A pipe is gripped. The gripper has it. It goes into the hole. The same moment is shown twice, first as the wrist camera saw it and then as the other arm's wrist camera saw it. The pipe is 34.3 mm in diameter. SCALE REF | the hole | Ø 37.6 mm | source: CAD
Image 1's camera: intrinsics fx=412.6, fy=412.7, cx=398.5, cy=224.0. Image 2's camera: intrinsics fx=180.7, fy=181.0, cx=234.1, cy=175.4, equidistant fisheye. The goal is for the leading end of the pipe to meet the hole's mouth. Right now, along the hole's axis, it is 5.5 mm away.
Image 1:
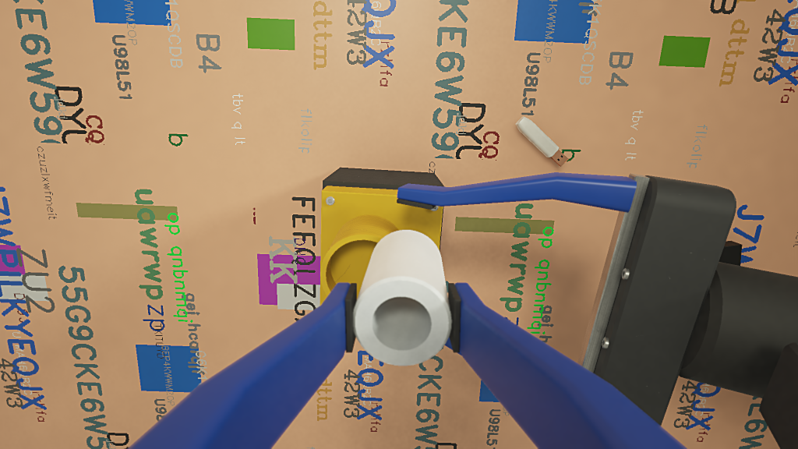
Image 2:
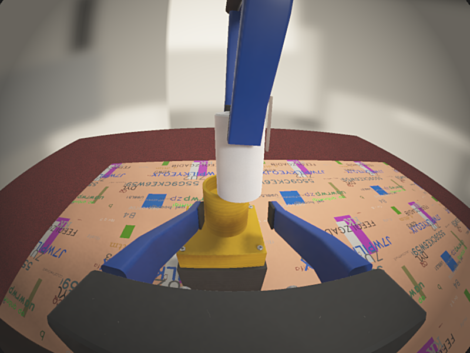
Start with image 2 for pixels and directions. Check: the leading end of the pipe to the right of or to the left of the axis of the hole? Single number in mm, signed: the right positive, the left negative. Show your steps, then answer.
Leading end at x=239, y=190, hole at x=226, y=184
Gap along the axis ≈ 5.5 mm
Pushed straight in, it lands at x=238, y=196
Its miss has a component of 12.8 px to the right
Scale that way ≈ 1.19 px/mm
Offset = 12.8 / 1.19 = 10.8 mm
Answer: 10.8
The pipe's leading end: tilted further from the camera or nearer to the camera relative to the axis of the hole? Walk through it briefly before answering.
If it were straight, the pipe would be seen about 58° from end-on
It's seen about 61° from end-on
Its rear end leans 61 - 58 = 3° further from the camera, so its leading end points nearer to the camera
Answer: Nearer
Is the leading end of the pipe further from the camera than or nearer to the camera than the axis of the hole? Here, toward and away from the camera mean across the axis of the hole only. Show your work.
Image 2: leading end at x=239, y=190, hole at x=226, y=184
Image 1: leading end at x=406, y=264, hole at x=363, y=276
Let g be the gap along the axis, d the offset away from image 2's camera, and s the offset to the right in image 2
s ≈ 10.8 mm
In image 2 it looks -5.3 mm out along the axis: 0.87 g + 0.49 d - 0.02 s = -5.3
In image 1 it looks 18.9 mm across the axis (right is positive): -1.0 d - 0.1 s = 18.9
Solving: g = 5.4 mm, d = -20.0 mm
Answer: Nearer
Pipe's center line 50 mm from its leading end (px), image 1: x=402, y=311
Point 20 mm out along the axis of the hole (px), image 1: x=359, y=291
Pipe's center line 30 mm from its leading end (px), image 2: x=239, y=153
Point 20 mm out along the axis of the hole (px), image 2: x=226, y=163
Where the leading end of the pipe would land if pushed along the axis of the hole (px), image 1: x=406, y=260
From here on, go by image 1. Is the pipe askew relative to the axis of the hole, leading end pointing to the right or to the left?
Right
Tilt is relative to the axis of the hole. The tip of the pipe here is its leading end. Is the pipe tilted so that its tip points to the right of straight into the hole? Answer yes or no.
yes
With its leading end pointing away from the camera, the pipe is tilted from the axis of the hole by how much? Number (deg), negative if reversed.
-1
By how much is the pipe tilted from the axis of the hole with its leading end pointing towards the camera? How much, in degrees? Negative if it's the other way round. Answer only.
1
